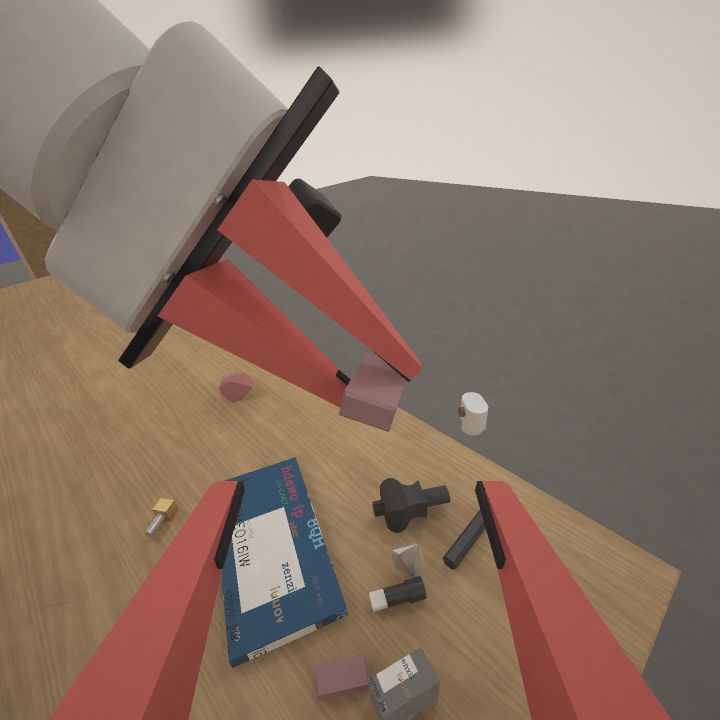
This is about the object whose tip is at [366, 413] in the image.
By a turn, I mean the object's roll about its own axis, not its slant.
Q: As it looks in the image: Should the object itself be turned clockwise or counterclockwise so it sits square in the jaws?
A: clockwise

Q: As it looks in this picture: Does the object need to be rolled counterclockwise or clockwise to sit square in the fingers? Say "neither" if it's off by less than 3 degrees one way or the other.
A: clockwise

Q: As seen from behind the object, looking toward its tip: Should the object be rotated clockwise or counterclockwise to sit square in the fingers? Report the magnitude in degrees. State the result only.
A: 28 degrees counterclockwise

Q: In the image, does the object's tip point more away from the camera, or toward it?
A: toward
